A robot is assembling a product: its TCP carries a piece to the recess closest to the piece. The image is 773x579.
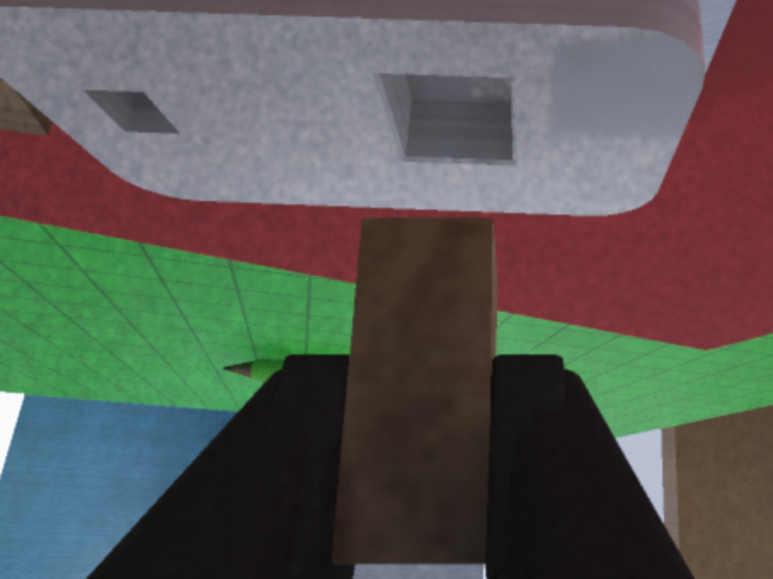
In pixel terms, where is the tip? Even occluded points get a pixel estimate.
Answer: (436, 248)
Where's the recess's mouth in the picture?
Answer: (452, 124)
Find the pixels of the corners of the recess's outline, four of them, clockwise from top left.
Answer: (378, 76), (510, 80), (512, 163), (405, 159)
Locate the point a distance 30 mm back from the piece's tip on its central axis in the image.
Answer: (424, 517)
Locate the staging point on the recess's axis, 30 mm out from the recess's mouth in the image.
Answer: (433, 342)
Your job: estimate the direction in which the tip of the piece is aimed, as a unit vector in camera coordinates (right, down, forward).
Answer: [0.00, -0.94, 0.35]
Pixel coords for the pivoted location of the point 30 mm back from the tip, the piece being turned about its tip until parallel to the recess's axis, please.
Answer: (412, 516)
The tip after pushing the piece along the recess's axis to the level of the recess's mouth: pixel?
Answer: (449, 108)
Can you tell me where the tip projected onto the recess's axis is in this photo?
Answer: (440, 259)
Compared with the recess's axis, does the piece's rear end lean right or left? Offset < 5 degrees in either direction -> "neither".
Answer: neither
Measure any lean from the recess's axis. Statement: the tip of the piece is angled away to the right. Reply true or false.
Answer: false
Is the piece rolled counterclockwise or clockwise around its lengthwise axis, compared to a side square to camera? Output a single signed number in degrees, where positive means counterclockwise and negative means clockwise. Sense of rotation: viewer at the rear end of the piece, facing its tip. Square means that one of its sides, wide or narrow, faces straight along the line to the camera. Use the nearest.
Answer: 7
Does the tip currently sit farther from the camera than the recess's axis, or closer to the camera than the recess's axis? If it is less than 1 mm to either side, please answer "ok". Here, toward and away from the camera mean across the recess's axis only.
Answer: Closer
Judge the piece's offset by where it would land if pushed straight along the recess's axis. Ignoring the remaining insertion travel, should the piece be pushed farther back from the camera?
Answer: Yes.
